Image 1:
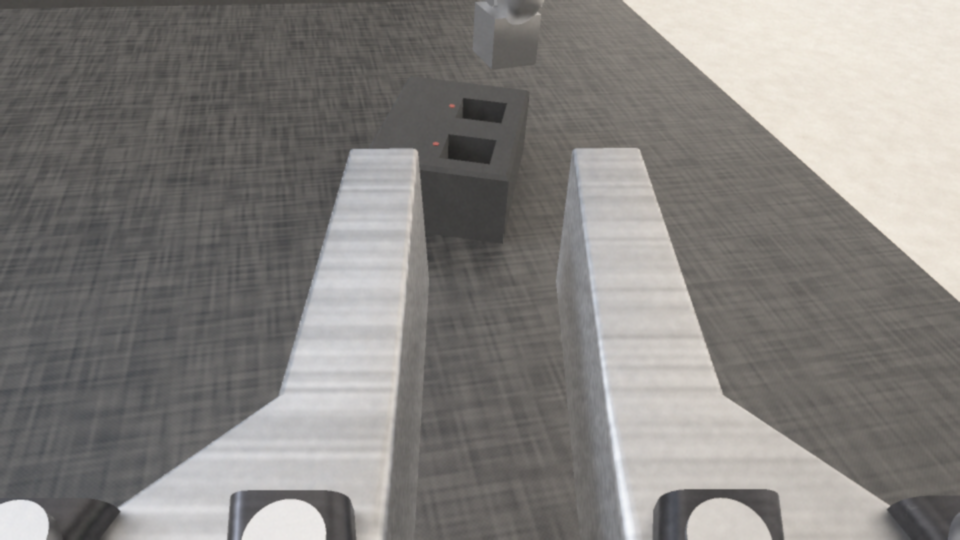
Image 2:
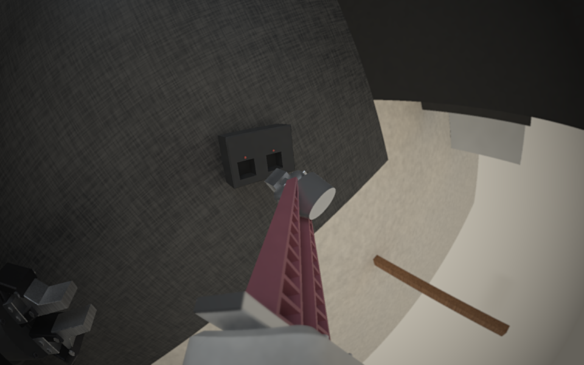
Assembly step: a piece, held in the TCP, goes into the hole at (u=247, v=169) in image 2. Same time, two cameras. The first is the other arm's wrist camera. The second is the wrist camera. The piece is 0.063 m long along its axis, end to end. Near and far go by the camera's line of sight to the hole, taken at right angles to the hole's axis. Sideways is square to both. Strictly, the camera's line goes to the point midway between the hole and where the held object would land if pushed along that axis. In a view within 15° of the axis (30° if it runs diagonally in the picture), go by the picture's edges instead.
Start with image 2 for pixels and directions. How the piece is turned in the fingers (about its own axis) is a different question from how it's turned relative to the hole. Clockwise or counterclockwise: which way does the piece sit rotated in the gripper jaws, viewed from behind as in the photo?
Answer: Counterclockwise

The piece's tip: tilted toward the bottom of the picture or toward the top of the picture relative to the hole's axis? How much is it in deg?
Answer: 0°

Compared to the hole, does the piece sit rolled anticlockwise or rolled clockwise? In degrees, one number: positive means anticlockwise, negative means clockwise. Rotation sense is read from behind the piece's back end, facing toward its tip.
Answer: 32

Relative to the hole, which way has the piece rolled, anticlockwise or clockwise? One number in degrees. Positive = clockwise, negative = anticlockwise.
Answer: -32

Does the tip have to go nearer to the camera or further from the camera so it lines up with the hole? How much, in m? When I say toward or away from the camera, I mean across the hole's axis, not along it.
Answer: 0.0159 m nearer

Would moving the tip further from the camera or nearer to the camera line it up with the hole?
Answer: Nearer

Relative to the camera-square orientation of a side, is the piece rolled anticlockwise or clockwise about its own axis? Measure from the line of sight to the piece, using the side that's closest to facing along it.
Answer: Clockwise

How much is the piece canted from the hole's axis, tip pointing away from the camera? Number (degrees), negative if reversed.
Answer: 0

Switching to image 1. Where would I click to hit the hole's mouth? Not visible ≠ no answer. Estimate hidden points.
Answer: (468, 148)

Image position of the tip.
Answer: (503, 58)

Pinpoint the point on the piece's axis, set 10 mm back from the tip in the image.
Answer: (506, 28)

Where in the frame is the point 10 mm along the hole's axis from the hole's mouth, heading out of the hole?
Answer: (470, 122)

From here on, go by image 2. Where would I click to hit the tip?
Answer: (275, 180)

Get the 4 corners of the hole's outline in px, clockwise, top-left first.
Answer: (237, 162), (253, 158), (256, 175), (240, 180)

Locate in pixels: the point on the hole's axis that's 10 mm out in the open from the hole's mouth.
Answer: (251, 171)

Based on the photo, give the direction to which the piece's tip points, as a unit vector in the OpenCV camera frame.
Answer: [-0.55, -0.25, 0.80]

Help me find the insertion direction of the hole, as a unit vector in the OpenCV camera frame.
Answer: [-0.55, -0.25, 0.80]

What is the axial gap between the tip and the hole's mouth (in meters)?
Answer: 0.0275

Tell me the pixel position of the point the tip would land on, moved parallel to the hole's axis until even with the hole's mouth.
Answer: (261, 173)

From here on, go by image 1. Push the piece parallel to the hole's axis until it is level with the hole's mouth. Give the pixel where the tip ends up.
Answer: (497, 132)
